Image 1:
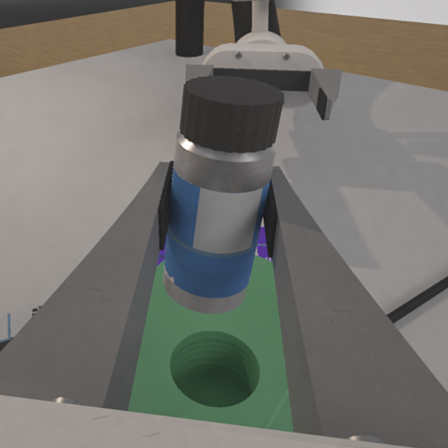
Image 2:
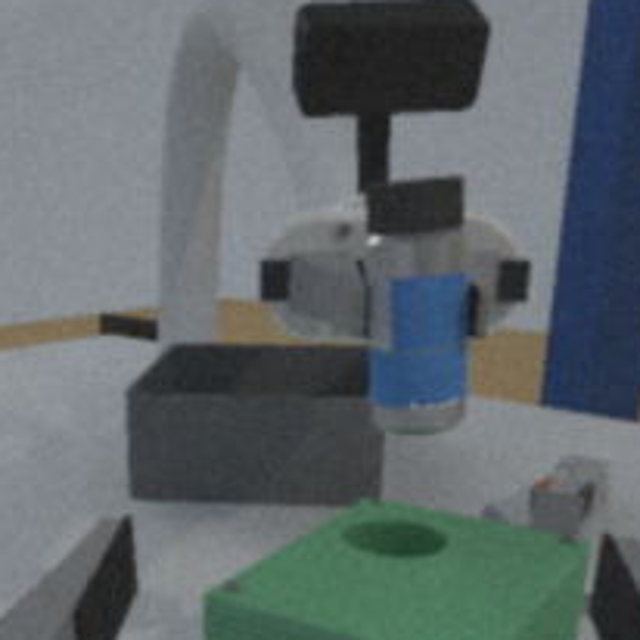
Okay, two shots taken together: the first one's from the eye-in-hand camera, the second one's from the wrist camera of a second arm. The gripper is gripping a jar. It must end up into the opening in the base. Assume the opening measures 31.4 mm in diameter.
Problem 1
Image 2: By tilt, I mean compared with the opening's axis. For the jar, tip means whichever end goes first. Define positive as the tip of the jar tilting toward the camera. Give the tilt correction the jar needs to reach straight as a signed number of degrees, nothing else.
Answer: 2
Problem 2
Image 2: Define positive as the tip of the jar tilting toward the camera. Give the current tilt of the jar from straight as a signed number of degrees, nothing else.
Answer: -2
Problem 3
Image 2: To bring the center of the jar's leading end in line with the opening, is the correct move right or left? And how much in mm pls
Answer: 4 mm left
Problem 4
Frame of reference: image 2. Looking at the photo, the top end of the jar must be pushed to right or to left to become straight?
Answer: right
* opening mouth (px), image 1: (214, 365)
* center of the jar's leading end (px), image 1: (203, 287)
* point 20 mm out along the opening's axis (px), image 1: (216, 324)
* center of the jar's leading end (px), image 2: (418, 423)
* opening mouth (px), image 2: (395, 537)
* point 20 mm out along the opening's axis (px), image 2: (399, 474)
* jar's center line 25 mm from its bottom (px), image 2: (417, 336)
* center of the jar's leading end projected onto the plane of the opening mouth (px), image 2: (409, 538)
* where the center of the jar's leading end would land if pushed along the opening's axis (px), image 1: (201, 362)
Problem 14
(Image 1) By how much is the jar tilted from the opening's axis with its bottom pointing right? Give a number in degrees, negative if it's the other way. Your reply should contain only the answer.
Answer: -5
